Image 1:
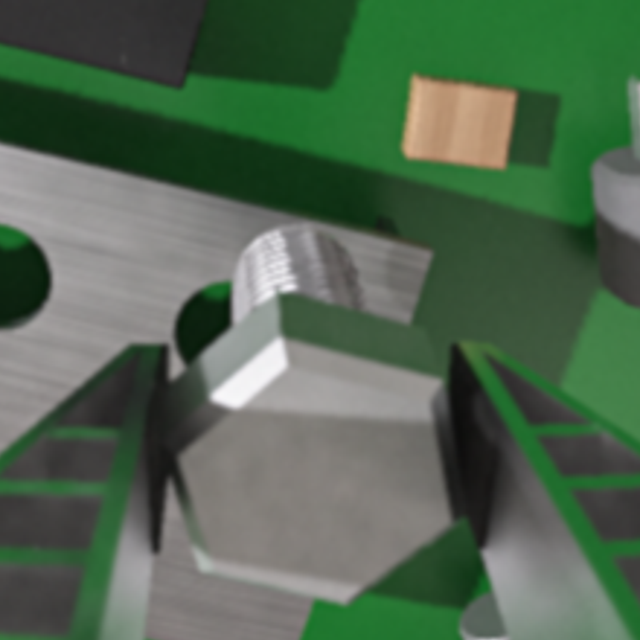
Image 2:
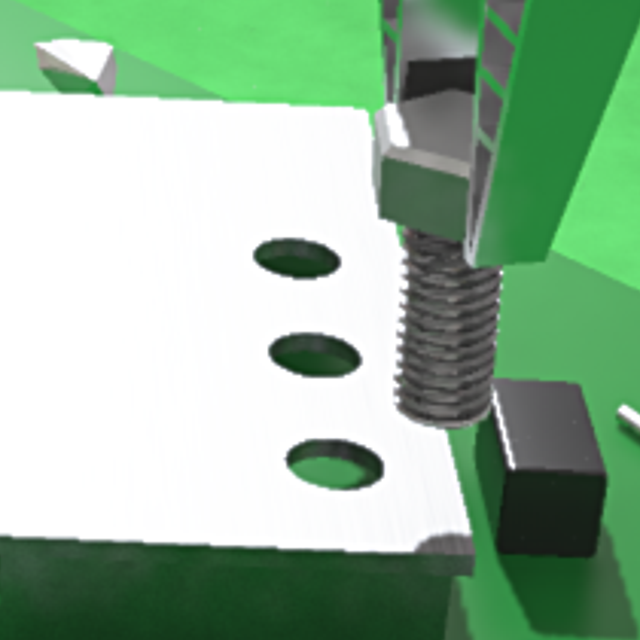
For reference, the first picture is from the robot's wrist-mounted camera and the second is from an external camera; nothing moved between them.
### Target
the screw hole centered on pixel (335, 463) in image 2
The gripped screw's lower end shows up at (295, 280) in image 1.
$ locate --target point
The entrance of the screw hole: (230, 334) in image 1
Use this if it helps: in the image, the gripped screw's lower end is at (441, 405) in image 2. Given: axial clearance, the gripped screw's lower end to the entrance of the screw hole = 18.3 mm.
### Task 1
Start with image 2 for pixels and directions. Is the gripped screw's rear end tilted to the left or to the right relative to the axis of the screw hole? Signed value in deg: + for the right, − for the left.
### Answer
-3

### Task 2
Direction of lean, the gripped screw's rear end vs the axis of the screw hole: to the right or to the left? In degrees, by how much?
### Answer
3° left

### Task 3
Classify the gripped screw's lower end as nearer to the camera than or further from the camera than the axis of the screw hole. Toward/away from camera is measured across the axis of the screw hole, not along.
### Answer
nearer

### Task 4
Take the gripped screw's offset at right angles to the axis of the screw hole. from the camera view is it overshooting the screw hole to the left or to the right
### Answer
to the right

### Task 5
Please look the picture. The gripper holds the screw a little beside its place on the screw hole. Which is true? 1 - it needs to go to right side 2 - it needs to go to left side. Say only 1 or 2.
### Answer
2
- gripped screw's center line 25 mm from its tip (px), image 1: (302, 348)
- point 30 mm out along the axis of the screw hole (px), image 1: (228, 406)
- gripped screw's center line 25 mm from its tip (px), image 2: (449, 294)
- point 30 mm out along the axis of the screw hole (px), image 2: (350, 333)
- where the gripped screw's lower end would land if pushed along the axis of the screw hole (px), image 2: (431, 484)
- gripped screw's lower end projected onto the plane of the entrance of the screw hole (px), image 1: (290, 247)
